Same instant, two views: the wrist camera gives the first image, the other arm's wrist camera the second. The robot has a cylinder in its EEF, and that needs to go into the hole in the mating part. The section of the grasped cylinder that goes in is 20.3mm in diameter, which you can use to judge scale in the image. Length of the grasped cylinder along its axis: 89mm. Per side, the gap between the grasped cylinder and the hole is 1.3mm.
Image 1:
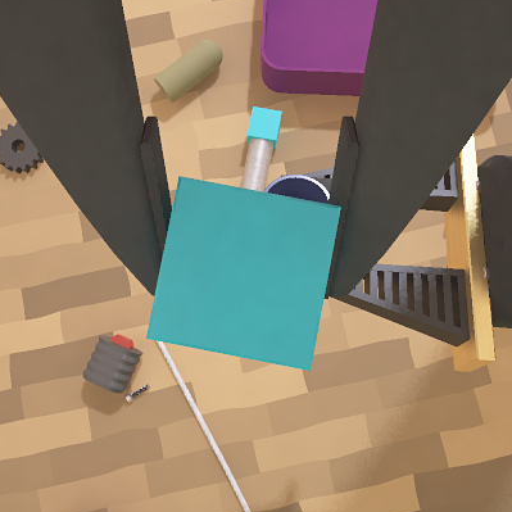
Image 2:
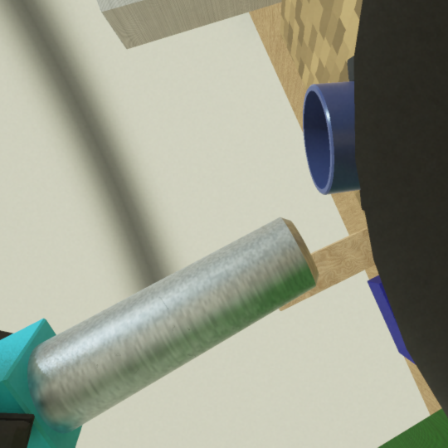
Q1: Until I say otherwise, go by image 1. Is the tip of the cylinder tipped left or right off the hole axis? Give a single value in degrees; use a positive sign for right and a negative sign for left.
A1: -1.6

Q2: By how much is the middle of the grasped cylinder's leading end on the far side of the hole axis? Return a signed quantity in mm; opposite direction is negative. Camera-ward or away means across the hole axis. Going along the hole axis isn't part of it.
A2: -29

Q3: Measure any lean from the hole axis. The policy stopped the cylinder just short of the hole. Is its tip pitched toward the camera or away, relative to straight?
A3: Its tip is pitched away from the camera.

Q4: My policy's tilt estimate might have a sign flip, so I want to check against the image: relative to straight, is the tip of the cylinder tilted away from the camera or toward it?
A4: The tip is tilted away from the camera.

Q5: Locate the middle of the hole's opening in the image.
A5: (296, 206)

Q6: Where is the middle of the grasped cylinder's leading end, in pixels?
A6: (250, 277)

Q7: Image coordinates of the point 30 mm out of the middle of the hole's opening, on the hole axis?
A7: (305, 158)

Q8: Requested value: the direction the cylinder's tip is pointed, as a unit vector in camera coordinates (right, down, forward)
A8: [0.01, 0.05, 1.00]

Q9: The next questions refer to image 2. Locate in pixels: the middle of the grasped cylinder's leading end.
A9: (303, 247)

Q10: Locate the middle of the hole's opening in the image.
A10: (315, 140)

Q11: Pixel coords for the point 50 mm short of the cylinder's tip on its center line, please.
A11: (117, 352)

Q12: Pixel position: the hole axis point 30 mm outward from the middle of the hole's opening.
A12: (179, 154)

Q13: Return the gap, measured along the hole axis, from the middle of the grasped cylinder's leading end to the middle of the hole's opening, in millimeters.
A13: 3 mm

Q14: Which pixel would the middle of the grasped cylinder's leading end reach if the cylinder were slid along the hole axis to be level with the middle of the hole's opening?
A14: (314, 245)

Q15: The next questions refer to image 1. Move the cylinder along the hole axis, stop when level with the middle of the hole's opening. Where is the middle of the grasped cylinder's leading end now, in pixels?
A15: (250, 280)

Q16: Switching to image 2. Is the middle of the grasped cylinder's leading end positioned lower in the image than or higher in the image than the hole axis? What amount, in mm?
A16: lower, 26 mm
